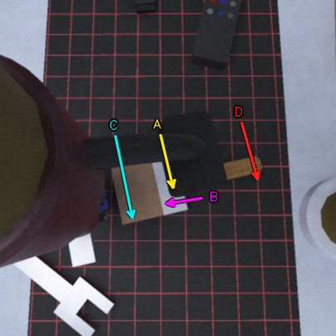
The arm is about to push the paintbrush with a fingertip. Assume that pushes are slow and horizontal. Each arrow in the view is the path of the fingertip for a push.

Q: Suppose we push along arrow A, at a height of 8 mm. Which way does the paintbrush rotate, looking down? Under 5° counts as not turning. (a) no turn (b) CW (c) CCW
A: a
